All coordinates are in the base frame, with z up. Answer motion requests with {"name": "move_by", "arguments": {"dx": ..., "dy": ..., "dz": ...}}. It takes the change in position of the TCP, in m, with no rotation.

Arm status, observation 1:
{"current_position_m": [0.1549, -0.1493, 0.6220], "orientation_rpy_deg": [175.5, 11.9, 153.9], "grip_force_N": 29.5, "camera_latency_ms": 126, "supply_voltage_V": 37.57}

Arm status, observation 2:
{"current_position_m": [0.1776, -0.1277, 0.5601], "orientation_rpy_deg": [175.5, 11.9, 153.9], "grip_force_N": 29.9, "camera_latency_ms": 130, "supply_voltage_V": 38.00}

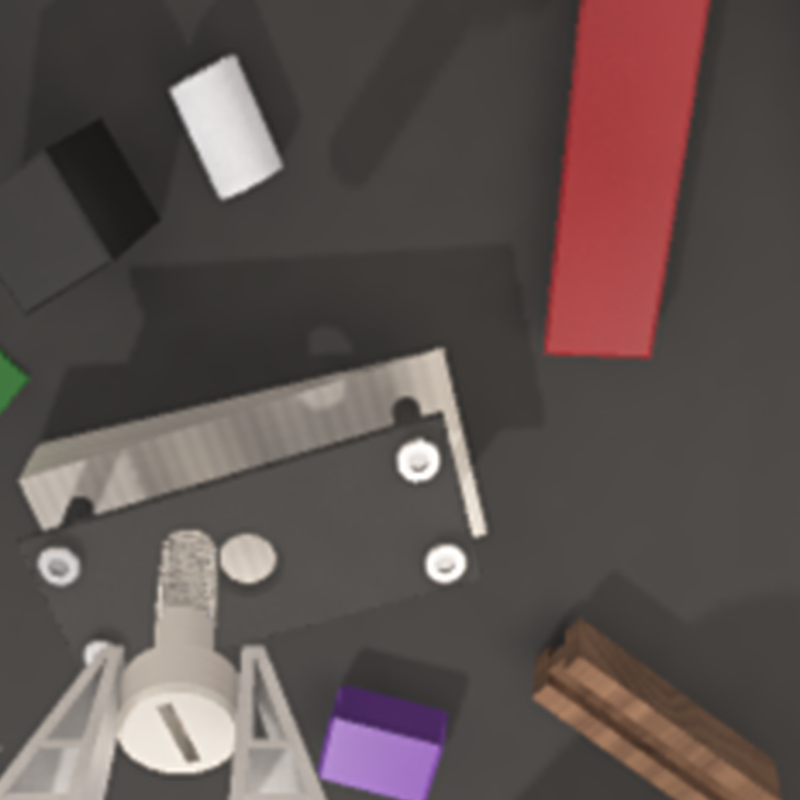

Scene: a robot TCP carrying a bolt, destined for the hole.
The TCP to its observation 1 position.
{"name": "move_by", "arguments": {"dx": -0.0227, "dy": -0.0216, "dz": 0.0619}}
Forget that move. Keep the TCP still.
{"name": "move_by", "arguments": {"dx": 0.0000, "dy": 0.0000, "dz": 0.0000}}
